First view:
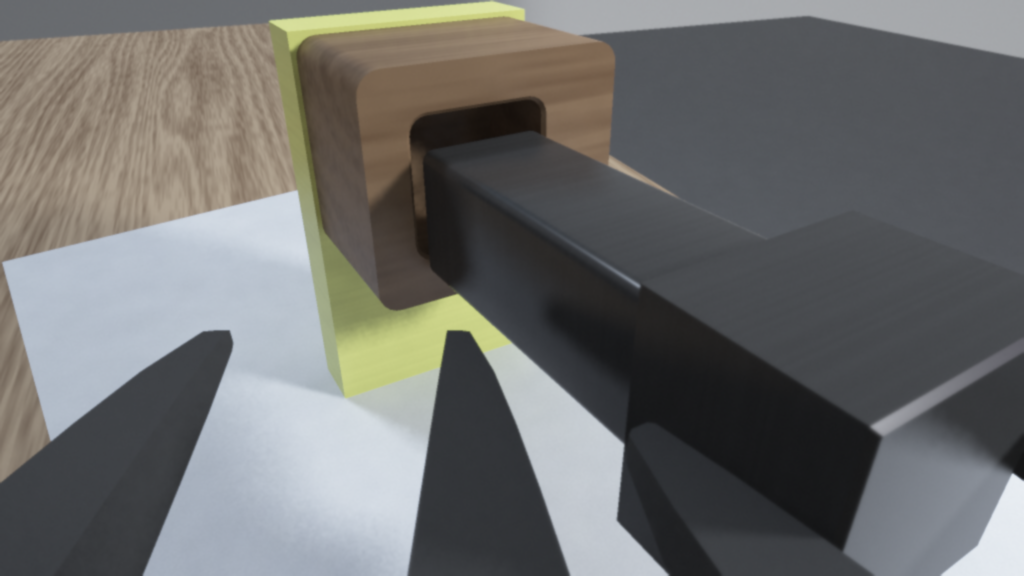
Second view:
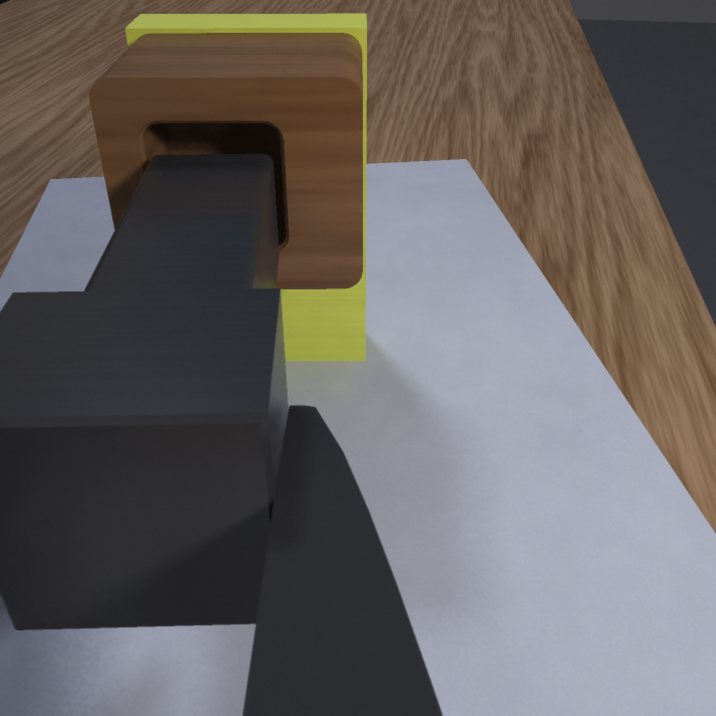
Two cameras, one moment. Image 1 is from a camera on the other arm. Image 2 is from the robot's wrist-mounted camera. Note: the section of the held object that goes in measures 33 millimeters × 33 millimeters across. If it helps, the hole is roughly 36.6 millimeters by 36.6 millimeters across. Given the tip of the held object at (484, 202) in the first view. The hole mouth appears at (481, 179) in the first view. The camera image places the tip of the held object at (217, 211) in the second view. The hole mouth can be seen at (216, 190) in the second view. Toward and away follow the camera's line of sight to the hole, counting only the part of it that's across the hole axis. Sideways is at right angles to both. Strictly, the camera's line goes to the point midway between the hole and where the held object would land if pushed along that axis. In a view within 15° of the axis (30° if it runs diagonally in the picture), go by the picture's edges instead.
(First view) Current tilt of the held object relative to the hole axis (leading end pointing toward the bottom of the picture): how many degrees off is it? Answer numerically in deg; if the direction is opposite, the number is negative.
1
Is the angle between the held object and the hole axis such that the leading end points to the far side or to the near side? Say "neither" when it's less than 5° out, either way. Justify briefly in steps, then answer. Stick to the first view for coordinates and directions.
If it were straight, the held object would be seen about 35° from end-on
It's seen about 36° from end-on
Its back end leans 36 - 35 = 1° to the far side, so its leading end points to the near side
Answer: neither
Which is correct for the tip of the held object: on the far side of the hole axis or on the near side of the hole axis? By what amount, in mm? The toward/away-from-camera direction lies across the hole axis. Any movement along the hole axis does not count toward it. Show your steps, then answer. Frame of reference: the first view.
The first view: leading end at (484, 202), hole at (481, 179)
The second view: leading end at (217, 211), hole at (216, 190)
Let g be the gap along the axis, d the offset away from the first view's camera, and s the offset downward in the first view
s ≈ 4.4 mm
In the first view it looks 3.8 mm out along the axis: 0.56 g + 0.83 d - 0.02 s = 3.8
In the second view it looks 2.2 mm across the axis (right is positive): 0.96 d - 0.28 s = 2.2
Solving: g = 1.6 mm, d = 3.6 mm
Answer: 3.6 mm to the far side
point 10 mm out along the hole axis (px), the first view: (500, 192)
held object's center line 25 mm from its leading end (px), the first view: (538, 238)
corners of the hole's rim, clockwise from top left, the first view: (409, 119), (543, 97), (541, 229), (420, 260)
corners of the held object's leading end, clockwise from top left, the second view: (148, 154), (272, 153), (279, 263), (165, 265)
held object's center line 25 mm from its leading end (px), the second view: (205, 253)
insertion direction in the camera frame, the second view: [0.00, -0.57, 0.82]
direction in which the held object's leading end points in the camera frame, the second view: [-0.03, -0.57, 0.82]
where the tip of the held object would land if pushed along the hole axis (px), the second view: (217, 209)
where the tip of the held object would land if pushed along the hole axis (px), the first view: (481, 200)
